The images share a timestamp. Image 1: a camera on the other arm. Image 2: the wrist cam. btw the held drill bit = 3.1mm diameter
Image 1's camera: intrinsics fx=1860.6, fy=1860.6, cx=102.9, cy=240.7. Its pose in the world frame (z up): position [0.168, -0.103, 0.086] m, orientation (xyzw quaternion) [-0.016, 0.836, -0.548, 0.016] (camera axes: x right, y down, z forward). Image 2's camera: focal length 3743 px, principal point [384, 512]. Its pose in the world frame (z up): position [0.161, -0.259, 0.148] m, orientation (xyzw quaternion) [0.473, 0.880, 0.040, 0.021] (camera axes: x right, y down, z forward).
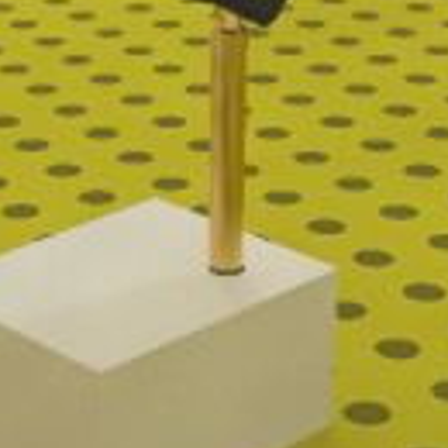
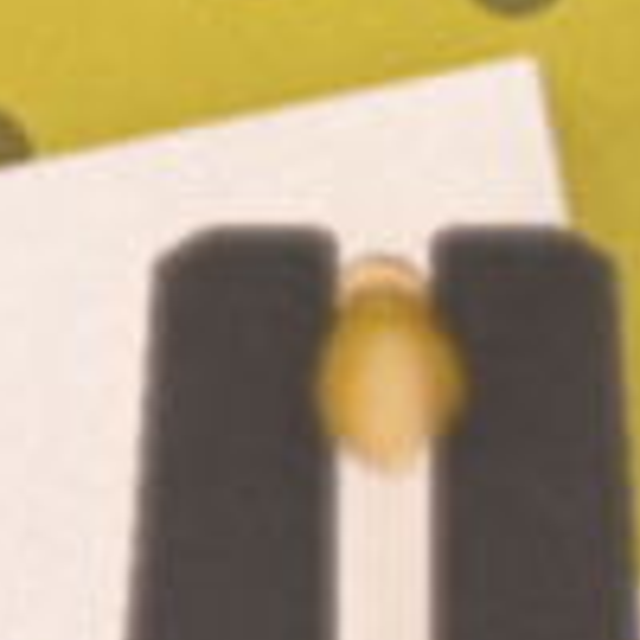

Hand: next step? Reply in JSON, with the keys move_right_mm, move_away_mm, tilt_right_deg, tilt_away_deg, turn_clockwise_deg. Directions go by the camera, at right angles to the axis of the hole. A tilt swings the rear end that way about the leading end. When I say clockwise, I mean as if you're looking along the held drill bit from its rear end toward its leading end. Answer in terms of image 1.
{"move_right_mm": 0.1, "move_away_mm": 0.0, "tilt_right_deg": 0, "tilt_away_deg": 1, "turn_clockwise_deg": 0}
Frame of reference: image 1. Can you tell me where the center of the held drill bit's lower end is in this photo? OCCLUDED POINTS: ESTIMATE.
[225, 266]
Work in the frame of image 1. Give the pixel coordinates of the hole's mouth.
[226, 268]
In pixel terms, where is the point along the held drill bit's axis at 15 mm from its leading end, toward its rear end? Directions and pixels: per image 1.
[227, 110]
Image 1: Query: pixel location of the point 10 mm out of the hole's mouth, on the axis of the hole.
[228, 165]
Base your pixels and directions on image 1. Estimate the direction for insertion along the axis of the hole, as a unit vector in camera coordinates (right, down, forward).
[0.01, 0.92, 0.40]
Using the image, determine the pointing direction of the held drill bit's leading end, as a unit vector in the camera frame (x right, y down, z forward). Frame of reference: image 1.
[0.01, 0.91, 0.41]
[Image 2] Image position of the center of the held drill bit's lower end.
[377, 303]
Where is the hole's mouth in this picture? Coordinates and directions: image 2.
[380, 302]
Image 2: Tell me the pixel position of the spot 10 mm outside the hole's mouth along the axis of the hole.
[379, 312]
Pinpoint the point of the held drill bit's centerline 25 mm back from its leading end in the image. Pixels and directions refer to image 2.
[383, 341]
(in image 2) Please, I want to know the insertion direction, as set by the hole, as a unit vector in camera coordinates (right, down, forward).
[0.00, -0.09, 1.00]
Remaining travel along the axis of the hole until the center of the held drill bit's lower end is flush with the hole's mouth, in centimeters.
0.02 cm
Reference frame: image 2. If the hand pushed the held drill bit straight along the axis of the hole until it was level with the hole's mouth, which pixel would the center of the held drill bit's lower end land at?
[377, 303]
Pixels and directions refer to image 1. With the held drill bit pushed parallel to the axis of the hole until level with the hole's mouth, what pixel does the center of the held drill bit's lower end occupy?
[225, 268]
